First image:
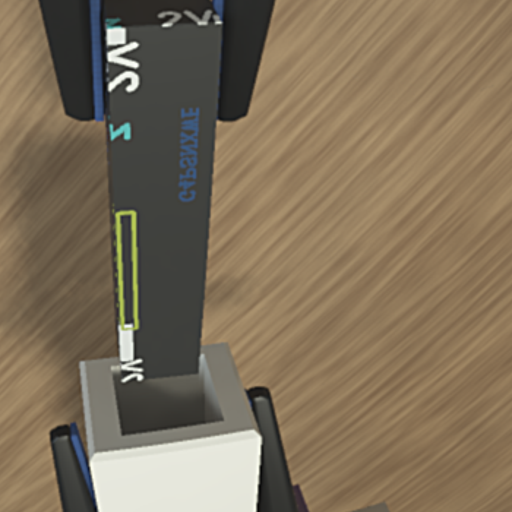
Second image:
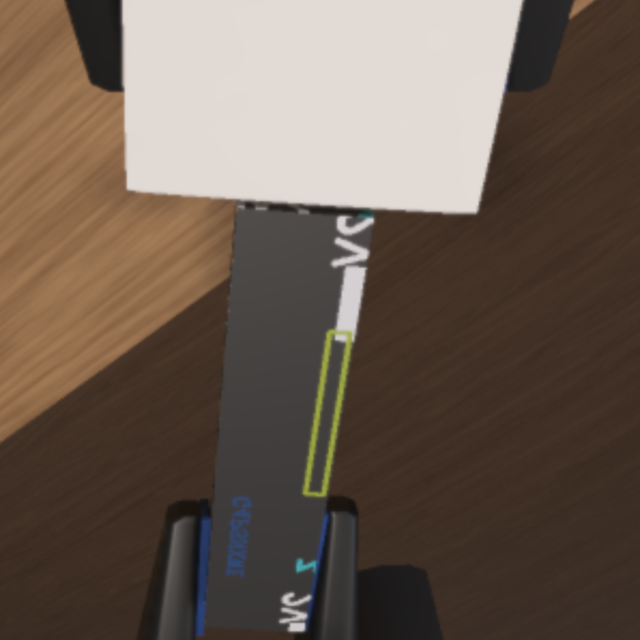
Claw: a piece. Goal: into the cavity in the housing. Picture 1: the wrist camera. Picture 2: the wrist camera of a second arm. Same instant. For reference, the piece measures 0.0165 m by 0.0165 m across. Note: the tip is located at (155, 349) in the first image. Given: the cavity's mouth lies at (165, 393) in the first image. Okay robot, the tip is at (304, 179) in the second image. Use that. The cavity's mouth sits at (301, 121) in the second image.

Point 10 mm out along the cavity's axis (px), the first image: (163, 361)
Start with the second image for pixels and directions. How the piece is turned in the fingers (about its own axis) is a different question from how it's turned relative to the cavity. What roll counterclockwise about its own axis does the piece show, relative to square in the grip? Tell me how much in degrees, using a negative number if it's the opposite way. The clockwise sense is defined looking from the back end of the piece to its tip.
+7.5
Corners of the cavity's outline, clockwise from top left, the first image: (111, 366), (203, 354), (224, 420), (121, 436)
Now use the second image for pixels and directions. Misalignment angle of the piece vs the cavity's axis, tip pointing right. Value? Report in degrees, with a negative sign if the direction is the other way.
+1.2
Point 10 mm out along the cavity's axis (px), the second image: (295, 187)
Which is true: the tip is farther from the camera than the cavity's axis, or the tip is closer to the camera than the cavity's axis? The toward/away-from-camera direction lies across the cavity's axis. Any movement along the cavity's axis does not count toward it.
Farther
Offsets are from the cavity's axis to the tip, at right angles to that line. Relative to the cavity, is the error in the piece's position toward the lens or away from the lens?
Away from the lens
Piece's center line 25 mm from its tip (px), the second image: (285, 336)
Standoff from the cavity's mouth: 11.1 mm
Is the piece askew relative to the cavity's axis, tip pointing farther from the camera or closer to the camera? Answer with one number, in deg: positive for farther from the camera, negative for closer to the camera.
+9.8
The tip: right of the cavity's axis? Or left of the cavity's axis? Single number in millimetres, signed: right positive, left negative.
+1.0
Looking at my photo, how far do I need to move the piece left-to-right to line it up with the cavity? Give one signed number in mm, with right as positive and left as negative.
-1.0 mm
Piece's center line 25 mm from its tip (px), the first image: (156, 270)
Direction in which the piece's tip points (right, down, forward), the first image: [-0.01, 0.82, 0.57]
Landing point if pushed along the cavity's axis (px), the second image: (311, 107)
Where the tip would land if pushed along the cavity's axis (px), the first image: (158, 384)
